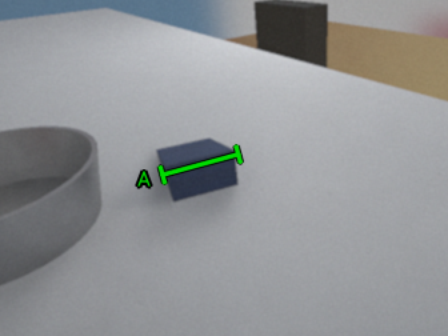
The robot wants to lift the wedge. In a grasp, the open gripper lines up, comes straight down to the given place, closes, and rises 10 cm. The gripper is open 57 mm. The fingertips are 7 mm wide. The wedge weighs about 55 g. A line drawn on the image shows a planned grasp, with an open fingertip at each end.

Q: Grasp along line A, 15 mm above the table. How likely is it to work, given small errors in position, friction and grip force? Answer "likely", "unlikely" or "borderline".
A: likely
